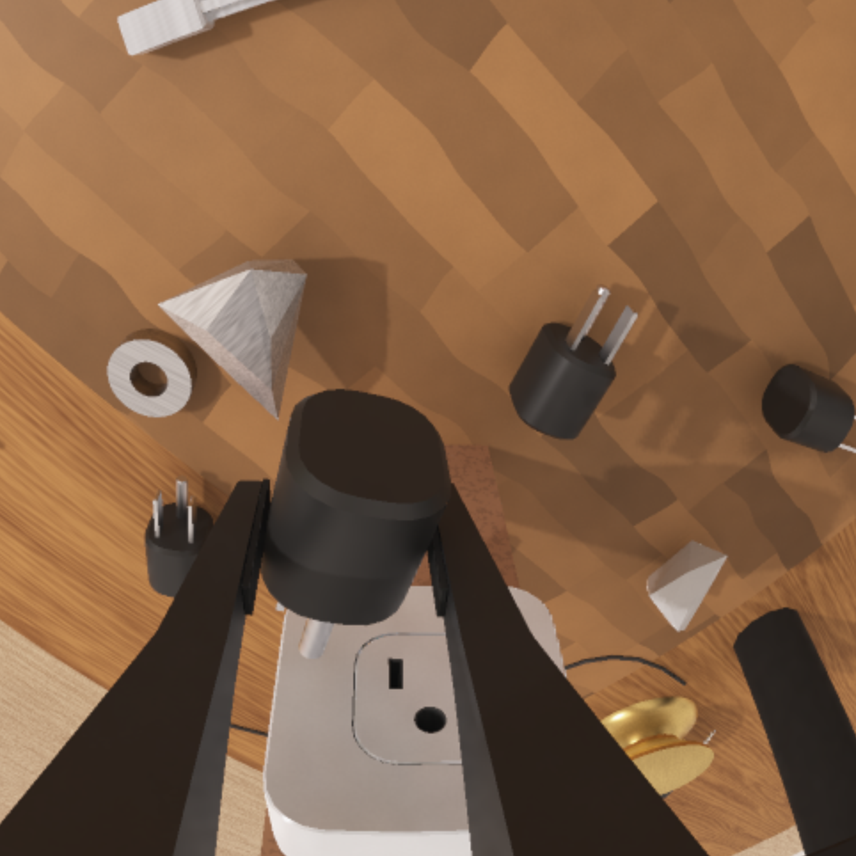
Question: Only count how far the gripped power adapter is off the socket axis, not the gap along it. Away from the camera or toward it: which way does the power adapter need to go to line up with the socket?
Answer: toward
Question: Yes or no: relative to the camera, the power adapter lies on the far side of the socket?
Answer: Yes
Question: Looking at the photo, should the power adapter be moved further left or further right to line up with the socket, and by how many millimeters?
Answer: Further right, 23.1 mm
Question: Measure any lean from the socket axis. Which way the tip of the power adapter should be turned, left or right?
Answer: It should be turned to the right.
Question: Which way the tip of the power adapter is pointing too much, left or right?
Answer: It points too much to the left.
